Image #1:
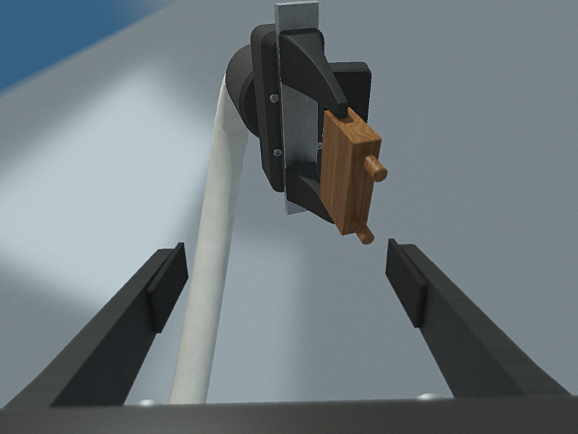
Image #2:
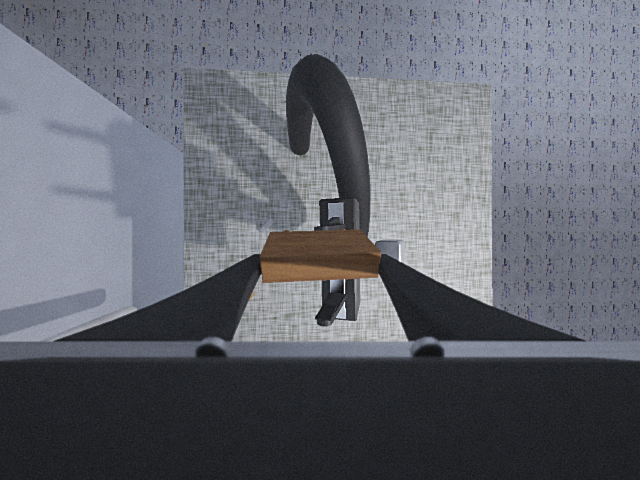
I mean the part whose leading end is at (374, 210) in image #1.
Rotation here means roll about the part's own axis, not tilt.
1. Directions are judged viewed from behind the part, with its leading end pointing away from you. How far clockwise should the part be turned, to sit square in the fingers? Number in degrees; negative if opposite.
-0.2
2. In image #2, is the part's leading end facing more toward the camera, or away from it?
away
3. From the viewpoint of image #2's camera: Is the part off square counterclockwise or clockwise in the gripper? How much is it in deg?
clockwise, 0.2°
